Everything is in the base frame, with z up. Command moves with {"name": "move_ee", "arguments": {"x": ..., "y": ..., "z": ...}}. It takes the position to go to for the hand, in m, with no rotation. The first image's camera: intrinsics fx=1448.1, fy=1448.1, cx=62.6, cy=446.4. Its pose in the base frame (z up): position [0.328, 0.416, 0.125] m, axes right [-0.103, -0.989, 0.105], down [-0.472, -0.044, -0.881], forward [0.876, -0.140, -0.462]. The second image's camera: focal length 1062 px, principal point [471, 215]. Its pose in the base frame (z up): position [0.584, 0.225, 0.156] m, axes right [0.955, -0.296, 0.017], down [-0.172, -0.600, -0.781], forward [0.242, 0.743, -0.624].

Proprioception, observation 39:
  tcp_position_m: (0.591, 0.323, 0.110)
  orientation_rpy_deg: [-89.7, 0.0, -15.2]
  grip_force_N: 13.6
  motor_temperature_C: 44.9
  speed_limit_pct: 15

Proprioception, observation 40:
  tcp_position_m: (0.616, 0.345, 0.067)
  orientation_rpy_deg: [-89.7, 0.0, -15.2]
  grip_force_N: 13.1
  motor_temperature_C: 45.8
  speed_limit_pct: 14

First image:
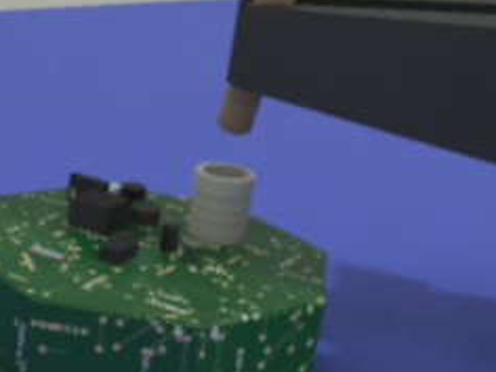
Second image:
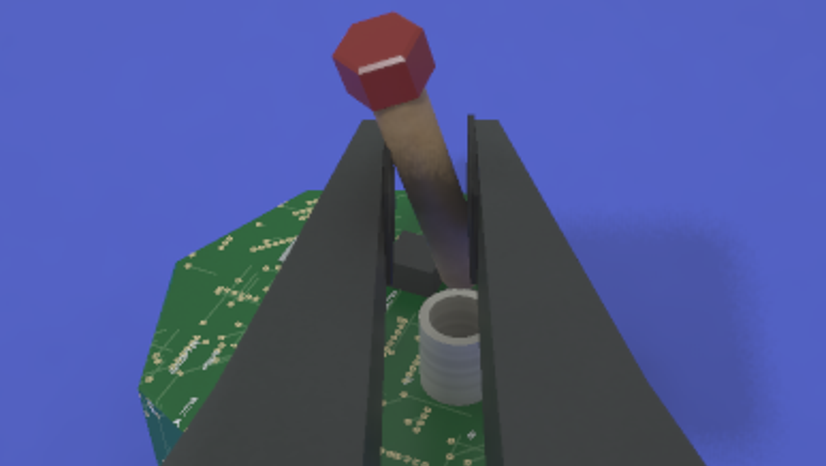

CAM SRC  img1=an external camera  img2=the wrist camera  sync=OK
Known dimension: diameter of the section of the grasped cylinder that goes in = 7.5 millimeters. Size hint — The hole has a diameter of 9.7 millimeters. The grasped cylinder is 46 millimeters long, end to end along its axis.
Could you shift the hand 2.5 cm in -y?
{"name": "move_ee", "arguments": {"x": 0.616, "y": 0.320, "z": 0.067}}

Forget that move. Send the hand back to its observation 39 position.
{"name": "move_ee", "arguments": {"x": 0.591, "y": 0.323, "z": 0.110}}
